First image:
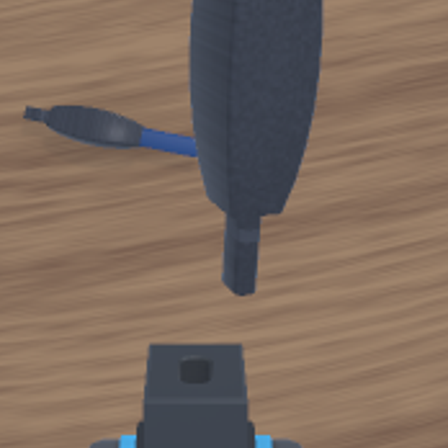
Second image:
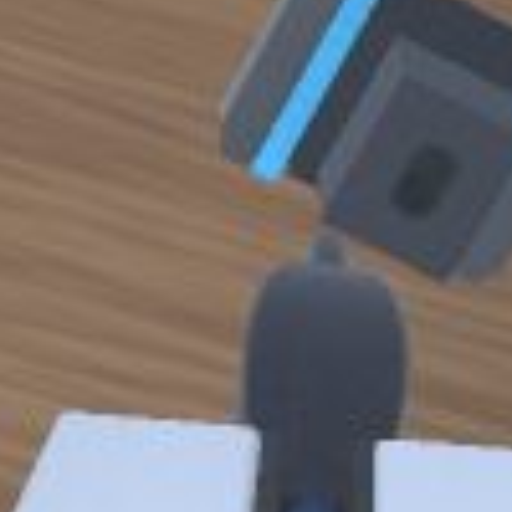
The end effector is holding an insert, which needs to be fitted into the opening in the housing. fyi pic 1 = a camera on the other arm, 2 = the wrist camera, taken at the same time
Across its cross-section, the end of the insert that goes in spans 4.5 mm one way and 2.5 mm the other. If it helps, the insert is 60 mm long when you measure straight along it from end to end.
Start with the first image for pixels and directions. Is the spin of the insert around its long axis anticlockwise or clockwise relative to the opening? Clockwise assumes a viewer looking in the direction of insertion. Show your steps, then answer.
Across its leading end, its midline runs from (227, 288) to (249, 285)
Matched to the opening, that would run from (226, 286) to (250, 287)
So it's rolled about 21° anticlockwise
So: Anticlockwise

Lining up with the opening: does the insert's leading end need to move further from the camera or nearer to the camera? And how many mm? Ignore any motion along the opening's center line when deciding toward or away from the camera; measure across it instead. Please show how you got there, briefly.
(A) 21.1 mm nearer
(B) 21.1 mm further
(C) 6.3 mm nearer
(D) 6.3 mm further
The first image: leading end at (238, 286), opening at (195, 369)
The second image: leading end at (326, 264), opening at (425, 182)
Let g be the gap along the axis, d the offset away from the first image's camera, and s the offset to the right in the first image
s ≈ 4.1 mm
In the first image it looks 8.4 mm out along the axis: 0.87 g + 0.5 d - 0.01 s = 8.4
In the second image it looks -7.2 mm across the axis (right is positive): -0.64 d - 0.77 s = -7.2
Solving: g = 6.1 mm, d = 6.3 mm
So: C
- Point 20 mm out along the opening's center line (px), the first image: (195, 175)
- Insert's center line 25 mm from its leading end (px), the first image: (253, 41)
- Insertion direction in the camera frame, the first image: [0.00, 0.99, 0.17]
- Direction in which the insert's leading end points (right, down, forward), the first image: [-0.05, 0.99, 0.16]
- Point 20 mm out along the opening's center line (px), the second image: (444, 299)
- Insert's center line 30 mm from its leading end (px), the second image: (313, 465)
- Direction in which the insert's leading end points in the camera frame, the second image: [0.03, -0.22, 0.97]
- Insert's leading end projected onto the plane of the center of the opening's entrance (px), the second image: (324, 230)
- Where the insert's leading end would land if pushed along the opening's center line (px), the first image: (237, 340)

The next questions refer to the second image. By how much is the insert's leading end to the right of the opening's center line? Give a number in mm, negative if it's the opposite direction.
-7.0
